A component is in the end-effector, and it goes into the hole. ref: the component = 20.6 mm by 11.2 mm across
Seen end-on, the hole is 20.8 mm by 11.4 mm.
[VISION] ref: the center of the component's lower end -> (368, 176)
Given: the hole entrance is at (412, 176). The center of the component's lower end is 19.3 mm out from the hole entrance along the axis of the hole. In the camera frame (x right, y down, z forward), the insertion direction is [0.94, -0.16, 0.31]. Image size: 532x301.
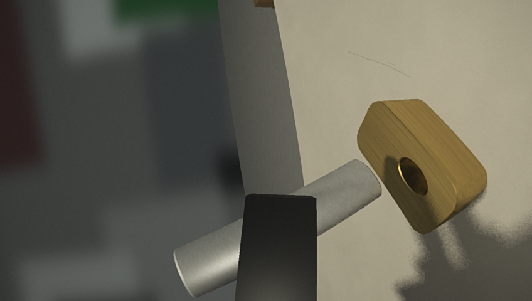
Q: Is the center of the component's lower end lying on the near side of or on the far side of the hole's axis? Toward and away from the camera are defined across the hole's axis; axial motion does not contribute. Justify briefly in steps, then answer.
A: Tip at (368, 176), hole at (412, 176)
Gap along the axis ≈ 19.3 mm
Pushed straight in, it lands at (397, 167)
Its miss has a component of 12.0 px to the far side
Scale that way ≈ 1.52 px/mm
Offset = 12.0 / 1.52 = 7.9 mm
Final answer: far side

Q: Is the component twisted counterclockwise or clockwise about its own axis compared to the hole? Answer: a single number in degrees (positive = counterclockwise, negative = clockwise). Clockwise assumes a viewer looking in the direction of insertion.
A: -5

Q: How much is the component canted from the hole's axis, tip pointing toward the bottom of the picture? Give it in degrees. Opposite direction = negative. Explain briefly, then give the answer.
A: Tip at (368, 176)
50 mm back along its center line: (268, 234)
If it were straight, that would be at (260, 204)
The difference has a component of 31.1 px toward the bottom of the picture
At about 2.71 px/mm, that's 31.1 / 2.71 = 11.5 mm
Its back end leans asin(11.5 / 50) = 13° that way, so its tip points toward the top of the picture
Final answer: -13

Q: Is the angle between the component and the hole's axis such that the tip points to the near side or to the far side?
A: near side

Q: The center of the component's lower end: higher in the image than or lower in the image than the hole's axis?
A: higher
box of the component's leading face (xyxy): [356, 160, 381, 192]
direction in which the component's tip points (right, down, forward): [0.88, -0.41, 0.24]
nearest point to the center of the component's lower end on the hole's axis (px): (384, 186)
